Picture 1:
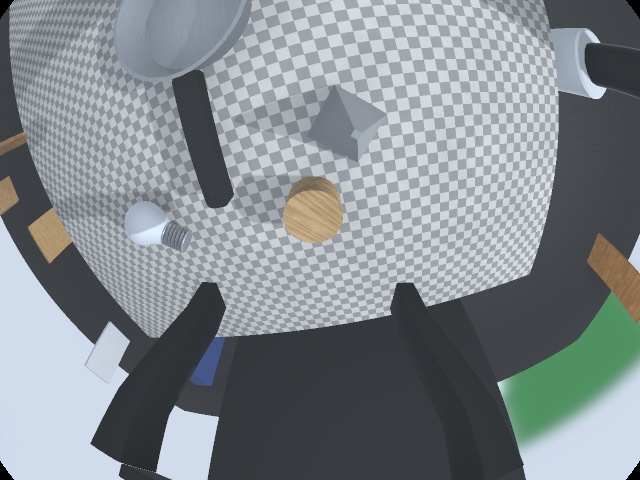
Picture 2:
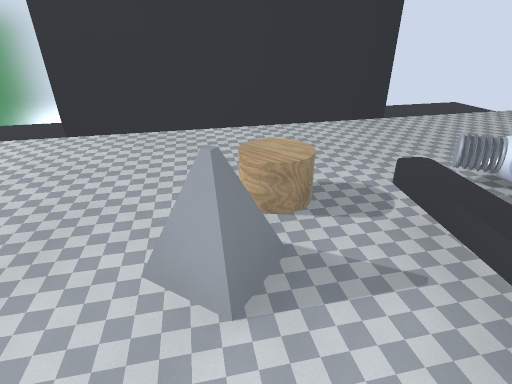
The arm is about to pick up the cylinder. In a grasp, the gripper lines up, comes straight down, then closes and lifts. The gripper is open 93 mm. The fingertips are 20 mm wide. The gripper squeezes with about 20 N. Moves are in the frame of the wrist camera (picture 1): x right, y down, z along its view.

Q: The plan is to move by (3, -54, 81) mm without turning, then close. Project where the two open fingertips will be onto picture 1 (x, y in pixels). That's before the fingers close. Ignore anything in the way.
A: (260, 213) and (368, 212)

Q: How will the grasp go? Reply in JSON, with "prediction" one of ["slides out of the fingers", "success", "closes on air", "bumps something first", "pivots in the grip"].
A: {"prediction": "success"}
